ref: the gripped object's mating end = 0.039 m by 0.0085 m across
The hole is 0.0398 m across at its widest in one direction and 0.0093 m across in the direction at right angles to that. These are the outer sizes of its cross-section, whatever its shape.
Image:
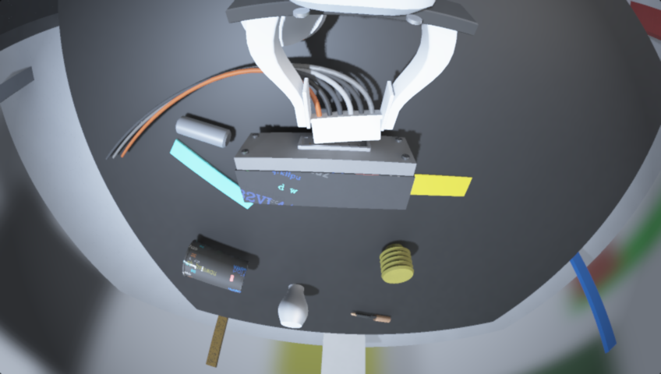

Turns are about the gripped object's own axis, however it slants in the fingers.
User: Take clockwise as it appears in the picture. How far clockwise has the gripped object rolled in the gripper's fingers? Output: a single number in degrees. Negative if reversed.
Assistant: 0
